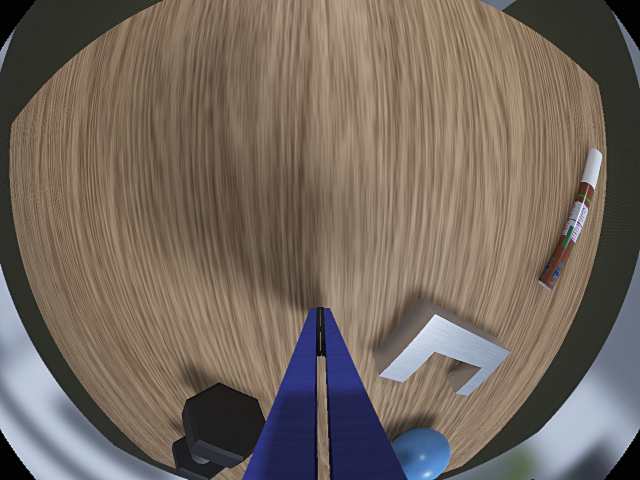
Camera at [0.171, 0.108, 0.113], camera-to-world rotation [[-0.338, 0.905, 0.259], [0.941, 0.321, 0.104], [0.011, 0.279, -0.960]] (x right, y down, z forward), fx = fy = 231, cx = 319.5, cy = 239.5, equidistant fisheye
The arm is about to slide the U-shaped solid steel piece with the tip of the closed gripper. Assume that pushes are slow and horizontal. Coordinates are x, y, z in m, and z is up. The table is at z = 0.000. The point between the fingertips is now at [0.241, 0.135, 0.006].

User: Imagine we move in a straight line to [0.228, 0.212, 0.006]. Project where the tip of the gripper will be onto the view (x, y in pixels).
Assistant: [439, 326]

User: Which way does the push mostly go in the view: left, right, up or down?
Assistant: right

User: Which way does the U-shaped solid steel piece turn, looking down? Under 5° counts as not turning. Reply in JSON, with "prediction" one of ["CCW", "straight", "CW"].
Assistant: {"prediction": "CW"}
